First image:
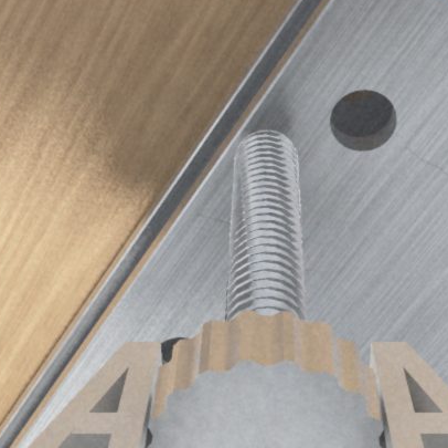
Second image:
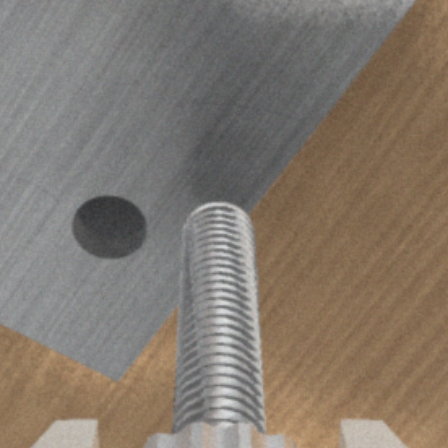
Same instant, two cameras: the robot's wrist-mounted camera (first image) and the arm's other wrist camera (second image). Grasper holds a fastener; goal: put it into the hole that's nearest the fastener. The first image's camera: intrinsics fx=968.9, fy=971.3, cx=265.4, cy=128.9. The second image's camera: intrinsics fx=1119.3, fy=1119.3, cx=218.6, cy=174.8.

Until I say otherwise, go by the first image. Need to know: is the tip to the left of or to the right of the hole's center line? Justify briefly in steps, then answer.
Tip at (266, 156), hole at (363, 120)
Gap along the axis ≈ 6.2 mm
Pushed straight in, it lands at (266, 139)
Its miss has a component of 98.5 px to the left
Scale that way ≈ 6.2 px/mm
Offset = 98.5 / 6.2 = 15.9 mm
Final answer: Left
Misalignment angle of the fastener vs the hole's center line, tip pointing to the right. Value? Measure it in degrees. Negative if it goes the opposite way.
0
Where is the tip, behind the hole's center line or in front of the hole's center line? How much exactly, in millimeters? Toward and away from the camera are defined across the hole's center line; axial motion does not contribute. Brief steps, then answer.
The first image: tip at (266, 156), hole at (363, 120)
The second image: tip at (218, 231), hole at (109, 227)
Let g be the gap along the axis, d the offset away from the first image's camera, and s the offset to the right in the first image
s ≈ -15.9 mm
In the first image it looks 2.0 mm out along the axis: 0.41 g + 0.91 d + 0.11 s = 2.0
In the second image it looks -1.8 mm out along the axis: 0.54 g - 0.81 d + 0.25 s = -1.8
Solving: g = 6.1 mm, d = 1.4 mm
Final answer: 1.4 mm behind
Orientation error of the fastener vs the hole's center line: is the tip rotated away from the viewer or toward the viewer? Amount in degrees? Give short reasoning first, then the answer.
Tip at (266, 156)
50 mm back along its center line: (265, 370)
If it were straight, that would be at (266, 354)
The difference has a component of 16.3 px away from the viewer
At about 7.48 px/mm, that's 16.3 / 7.48 = 2.2 mm
Its back end leans asin(2.2 / 50) = 3° that way, so its tip points toward the viewer
Final answer: 3° toward
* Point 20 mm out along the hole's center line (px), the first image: (376, 177)
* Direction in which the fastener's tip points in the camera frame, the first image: [0.00, -0.45, 0.89]
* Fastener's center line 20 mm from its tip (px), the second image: (218, 313)
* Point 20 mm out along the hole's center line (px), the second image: (96, 310)
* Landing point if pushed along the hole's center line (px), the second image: (218, 208)
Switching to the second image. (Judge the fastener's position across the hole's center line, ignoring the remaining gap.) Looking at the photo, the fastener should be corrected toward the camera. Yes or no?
No
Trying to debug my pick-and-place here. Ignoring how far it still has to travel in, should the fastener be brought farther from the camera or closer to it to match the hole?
Farther
